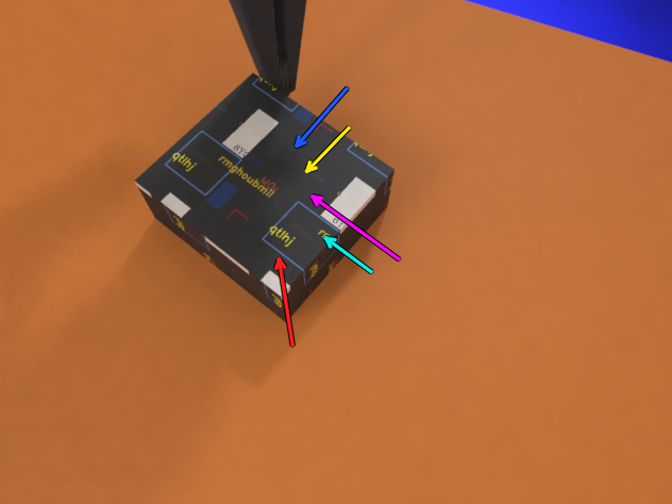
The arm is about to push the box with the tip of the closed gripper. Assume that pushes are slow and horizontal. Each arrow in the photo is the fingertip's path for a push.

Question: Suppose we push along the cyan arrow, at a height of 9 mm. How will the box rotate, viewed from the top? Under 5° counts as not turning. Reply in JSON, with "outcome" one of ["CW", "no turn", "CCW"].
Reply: {"outcome": "no turn"}
